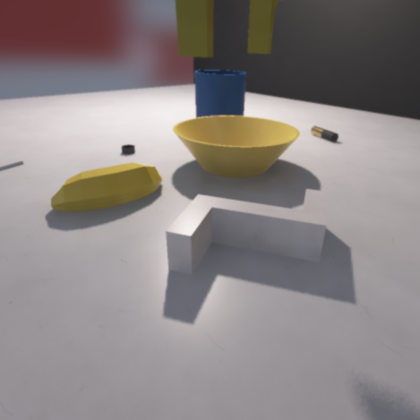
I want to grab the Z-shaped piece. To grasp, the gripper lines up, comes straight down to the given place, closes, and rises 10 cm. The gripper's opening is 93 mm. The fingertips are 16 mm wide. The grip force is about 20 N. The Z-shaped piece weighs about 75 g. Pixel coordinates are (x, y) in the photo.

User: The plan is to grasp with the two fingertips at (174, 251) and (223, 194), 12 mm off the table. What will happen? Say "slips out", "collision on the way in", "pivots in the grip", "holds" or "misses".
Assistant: collision on the way in
